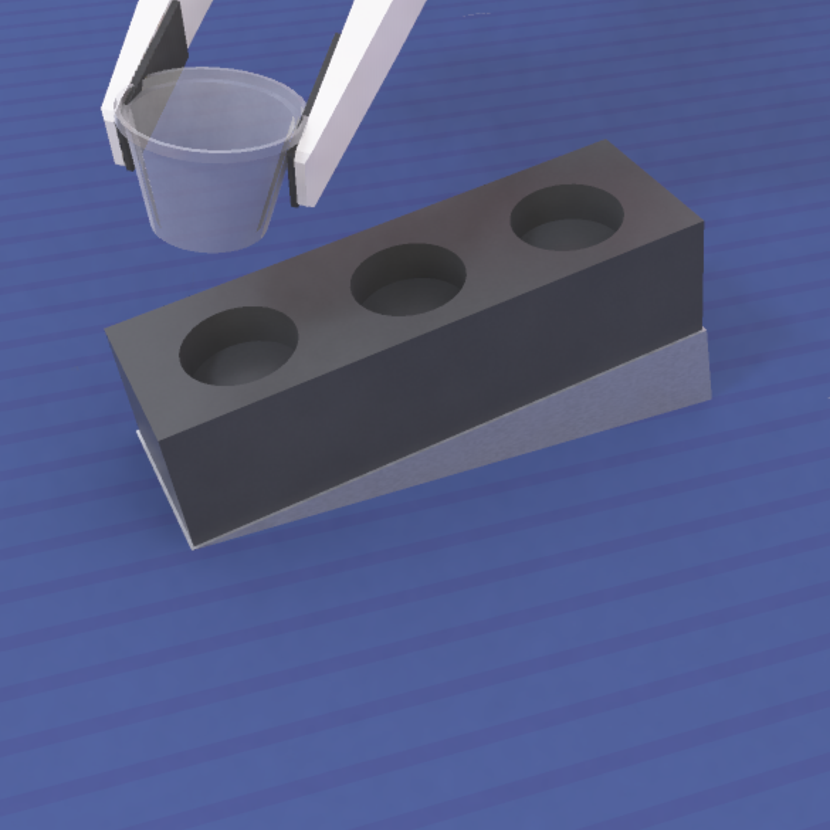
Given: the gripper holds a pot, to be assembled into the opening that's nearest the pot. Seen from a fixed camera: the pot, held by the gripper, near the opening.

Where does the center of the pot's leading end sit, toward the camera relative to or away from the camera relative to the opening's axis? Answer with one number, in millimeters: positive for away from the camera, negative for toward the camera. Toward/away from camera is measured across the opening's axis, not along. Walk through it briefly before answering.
Leading end at x=209, y=222, opening at x=238, y=344
Gap along the axis ≈ 28.4 mm
Pushed straight in, it lands at x=239, y=335
Its miss has a component of 8.9 px away from the camera
Scale that way ≈ 3.09 px/mm
Offset = 8.9 / 3.09 = 2.9 mm
Answer: 2.9
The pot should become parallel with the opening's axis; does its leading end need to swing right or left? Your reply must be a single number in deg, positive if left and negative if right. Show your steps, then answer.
Leading end at x=209, y=222
20 mm back along its center line: x=211, y=127
If it were straight, that would be at x=185, y=132
The difference has a component of 26.8 px right
At about 5.54 px/mm, that's 26.8 / 5.54 = 4.8 mm
Its back end leans asin(4.8 / 20) = 14° that way, so its leading end points left
Answer: -14
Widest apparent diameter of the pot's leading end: 117 px
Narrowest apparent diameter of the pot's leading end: 59 px
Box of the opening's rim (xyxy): [179, 306, 298, 386]
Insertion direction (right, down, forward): [0.13, 0.76, 0.64]
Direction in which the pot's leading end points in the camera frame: [-0.10, 0.82, 0.56]
